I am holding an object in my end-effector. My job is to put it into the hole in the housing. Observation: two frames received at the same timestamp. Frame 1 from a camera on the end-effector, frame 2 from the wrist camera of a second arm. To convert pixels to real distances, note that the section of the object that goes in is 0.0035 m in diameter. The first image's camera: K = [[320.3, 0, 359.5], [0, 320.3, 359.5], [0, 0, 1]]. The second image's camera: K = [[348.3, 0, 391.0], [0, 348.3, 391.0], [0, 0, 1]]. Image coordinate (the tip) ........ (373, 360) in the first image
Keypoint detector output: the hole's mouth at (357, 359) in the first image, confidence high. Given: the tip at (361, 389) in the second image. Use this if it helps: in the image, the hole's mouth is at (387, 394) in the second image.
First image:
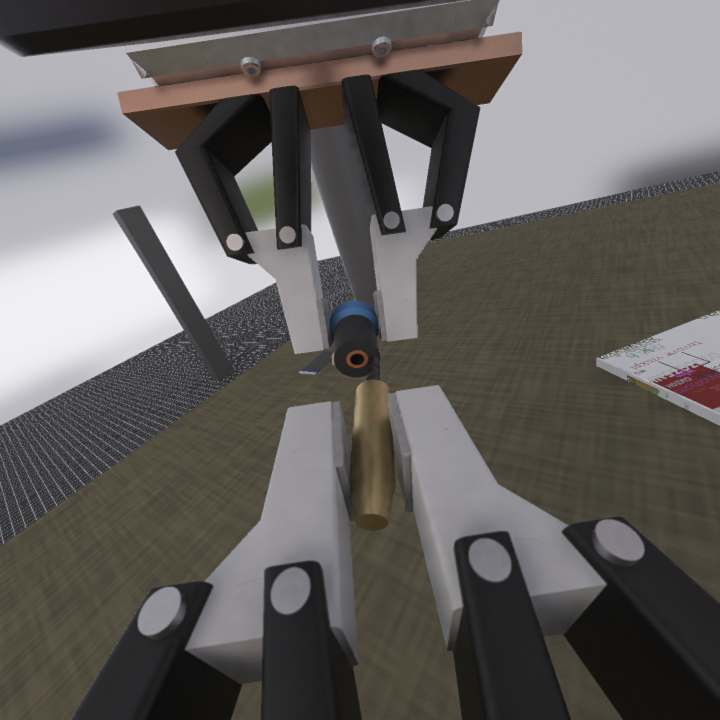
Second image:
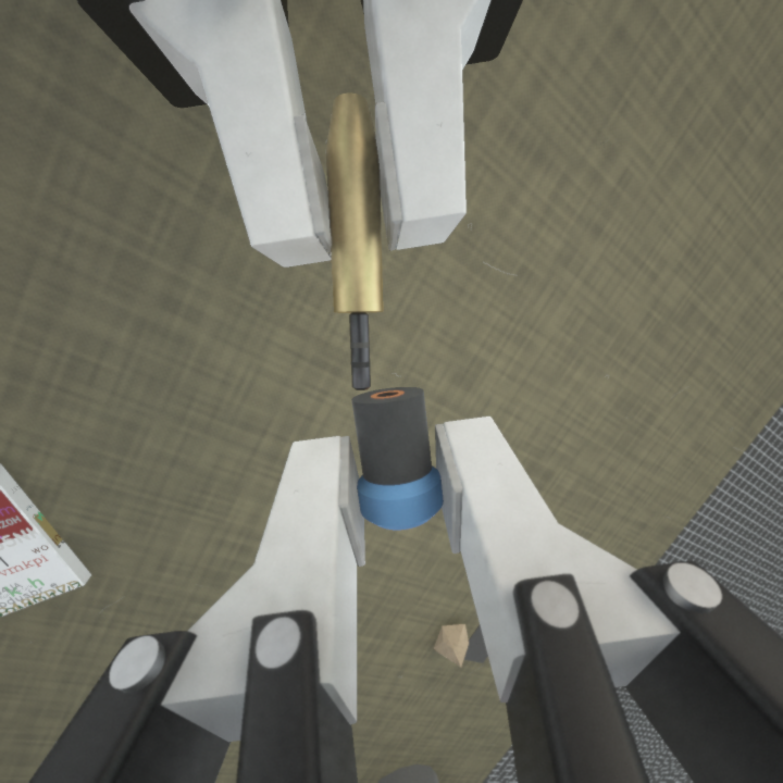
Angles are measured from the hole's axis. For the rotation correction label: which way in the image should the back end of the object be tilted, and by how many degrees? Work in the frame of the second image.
Left, 5.9°

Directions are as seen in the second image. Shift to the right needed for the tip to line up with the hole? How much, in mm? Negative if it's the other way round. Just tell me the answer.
4.7

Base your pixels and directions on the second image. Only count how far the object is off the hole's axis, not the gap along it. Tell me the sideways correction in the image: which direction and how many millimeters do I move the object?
Right, 4.7 mm
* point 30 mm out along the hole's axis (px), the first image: (364, 440)
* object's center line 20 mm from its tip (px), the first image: (372, 410)
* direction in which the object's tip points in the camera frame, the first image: [0.04, -0.59, 0.81]
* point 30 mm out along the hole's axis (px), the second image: (365, 224)
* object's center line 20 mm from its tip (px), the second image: (357, 276)
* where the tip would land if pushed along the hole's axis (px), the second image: (362, 397)
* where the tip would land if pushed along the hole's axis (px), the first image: (373, 356)

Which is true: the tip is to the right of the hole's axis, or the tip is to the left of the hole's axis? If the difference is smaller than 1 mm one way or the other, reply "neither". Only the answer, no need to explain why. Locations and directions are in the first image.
right

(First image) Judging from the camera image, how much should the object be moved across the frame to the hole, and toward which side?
4.7 mm toward the left
